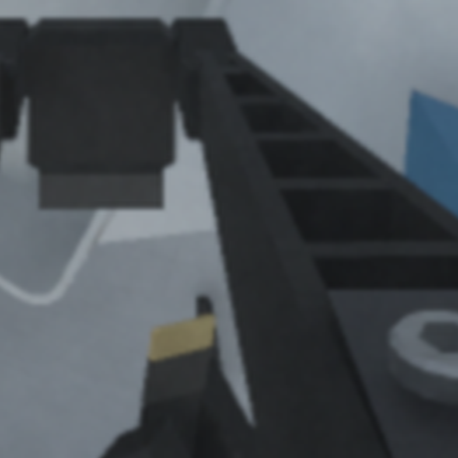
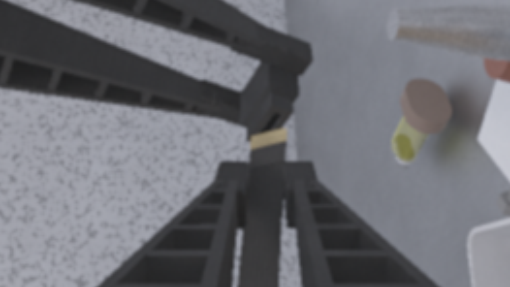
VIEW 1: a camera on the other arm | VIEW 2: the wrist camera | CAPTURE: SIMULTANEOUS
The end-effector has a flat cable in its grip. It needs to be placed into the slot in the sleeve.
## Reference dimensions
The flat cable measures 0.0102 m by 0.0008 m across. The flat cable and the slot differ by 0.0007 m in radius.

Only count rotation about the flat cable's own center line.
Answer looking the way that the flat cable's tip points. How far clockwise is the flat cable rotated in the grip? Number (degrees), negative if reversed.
-27

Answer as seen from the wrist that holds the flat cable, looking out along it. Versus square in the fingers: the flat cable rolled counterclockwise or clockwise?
Counterclockwise

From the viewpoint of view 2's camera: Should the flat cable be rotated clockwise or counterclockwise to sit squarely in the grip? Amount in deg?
27° clockwise

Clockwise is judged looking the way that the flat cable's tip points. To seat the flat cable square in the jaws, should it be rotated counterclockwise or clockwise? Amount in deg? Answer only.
27° clockwise
